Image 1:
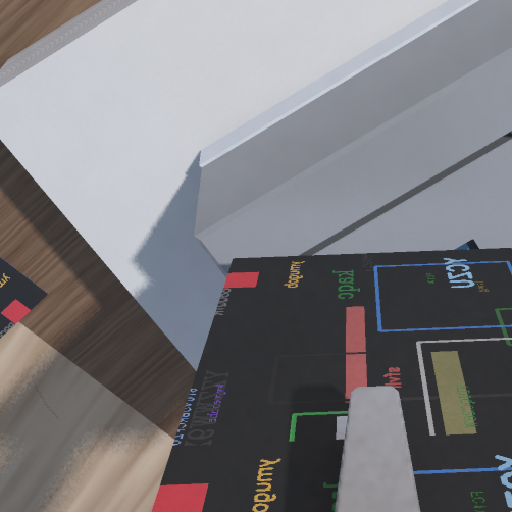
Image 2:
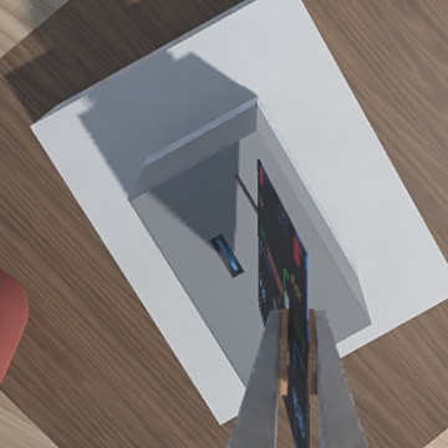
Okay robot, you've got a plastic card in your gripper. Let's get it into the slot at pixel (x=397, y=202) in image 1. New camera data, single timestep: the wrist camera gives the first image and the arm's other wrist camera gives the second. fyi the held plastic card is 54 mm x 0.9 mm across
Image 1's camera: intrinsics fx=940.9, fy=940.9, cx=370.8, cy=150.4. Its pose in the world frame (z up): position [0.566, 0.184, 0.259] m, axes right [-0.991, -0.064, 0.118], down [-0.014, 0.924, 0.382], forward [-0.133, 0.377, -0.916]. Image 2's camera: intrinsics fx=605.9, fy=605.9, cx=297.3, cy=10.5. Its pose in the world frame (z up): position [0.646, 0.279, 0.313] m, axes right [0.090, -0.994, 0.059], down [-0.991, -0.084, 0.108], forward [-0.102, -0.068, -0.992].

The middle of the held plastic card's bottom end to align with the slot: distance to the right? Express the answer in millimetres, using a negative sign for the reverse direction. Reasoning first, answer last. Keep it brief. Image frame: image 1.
Tip at [372, 254], slot at [397, 202]
Gap along the axis ≈ 13.9 mm
Pushed straight in, it lands at [364, 222]
Its miss has a component of 37.7 px to the left
Scale that way ≈ 4.83 px/mm
Offset = 37.7 / 4.83 = 7.8 mm
Answer: 7.8

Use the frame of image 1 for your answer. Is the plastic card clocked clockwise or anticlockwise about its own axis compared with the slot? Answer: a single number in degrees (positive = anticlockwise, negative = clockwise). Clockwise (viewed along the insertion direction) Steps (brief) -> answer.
Across its tip, its midline runs from [240, 259] to [504, 249]
Matched to the slot, that would run from [261, 318] to [487, 189]
So it's rolled about 29° clockwise
Answer: -29

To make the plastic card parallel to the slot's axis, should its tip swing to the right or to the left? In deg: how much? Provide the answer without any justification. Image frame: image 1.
Left, 3 degrees

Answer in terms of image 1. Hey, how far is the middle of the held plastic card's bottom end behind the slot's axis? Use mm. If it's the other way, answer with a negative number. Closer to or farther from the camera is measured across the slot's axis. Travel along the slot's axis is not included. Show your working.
Image 1: tip at [372, 254], slot at [397, 202]
Image 2: tip at [259, 232], slot at [269, 232]
Let g be the gap along the axis, d the offset away from image 1's camera, and s the offset to the right in image 1
s ≈ -7.8 mm
In image 1 it looks 8.1 mm out along the axis: 0.45 g + 0.89 d + 0.04 s = 8.1
In image 2 it looks -4.0 mm across the axis (right is positive): -0.98 d + 0.21 s = -4.0
Solving: g = 13.9 mm, d = 2.4 mm
Answer: 2.4

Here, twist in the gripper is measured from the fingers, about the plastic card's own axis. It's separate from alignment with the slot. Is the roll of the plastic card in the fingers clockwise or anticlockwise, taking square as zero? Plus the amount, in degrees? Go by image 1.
0 degrees

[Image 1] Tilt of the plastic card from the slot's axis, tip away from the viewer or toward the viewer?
Away
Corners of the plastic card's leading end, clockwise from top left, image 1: [240, 257], [504, 247], [504, 251], [240, 262]
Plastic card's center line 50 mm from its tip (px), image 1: [380, 383]
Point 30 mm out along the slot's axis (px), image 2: [270, 273]
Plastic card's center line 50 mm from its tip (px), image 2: [281, 297]
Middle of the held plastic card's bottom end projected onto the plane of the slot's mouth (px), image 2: [259, 215]
